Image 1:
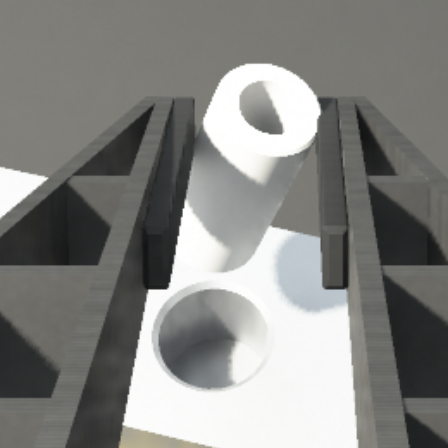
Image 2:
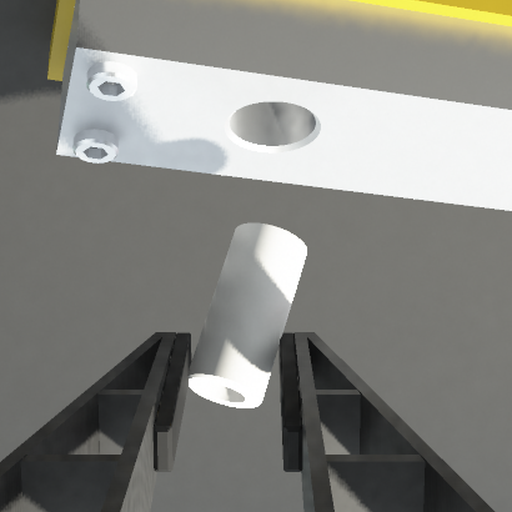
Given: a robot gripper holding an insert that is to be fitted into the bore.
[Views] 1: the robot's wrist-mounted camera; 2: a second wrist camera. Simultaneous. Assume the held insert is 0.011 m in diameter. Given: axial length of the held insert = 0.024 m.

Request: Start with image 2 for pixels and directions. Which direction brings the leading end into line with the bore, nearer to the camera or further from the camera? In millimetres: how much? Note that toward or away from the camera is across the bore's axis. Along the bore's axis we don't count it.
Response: Nearer, 4.4 mm
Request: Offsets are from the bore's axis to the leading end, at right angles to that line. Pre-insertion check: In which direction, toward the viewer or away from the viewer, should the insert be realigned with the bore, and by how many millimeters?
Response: Toward the viewer, 4.4 mm
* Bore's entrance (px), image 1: [213, 334]
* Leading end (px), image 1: [211, 228]
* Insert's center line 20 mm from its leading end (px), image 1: [259, 129]
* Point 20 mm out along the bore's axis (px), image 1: [206, 248]
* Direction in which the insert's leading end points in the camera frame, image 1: [-0.28, 0.59, 0.75]
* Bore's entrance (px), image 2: [272, 128]
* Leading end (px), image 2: [270, 242]
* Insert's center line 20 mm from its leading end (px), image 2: [231, 367]
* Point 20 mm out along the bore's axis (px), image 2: [273, 250]
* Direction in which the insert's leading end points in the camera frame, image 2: [0.28, -0.88, 0.39]
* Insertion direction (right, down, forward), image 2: [0.00, -0.91, 0.42]
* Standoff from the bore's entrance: 16.6 mm
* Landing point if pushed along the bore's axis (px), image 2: [270, 143]
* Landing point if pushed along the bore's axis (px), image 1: [216, 300]
